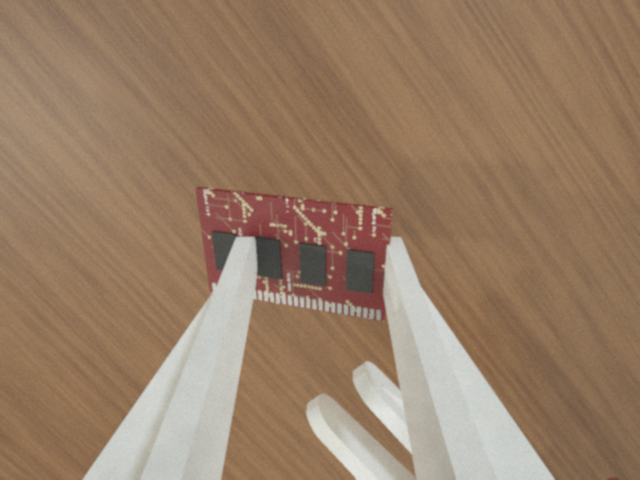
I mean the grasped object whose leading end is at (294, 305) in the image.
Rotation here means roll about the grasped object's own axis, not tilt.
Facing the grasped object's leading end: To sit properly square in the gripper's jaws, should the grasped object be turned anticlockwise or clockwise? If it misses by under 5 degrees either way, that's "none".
clockwise
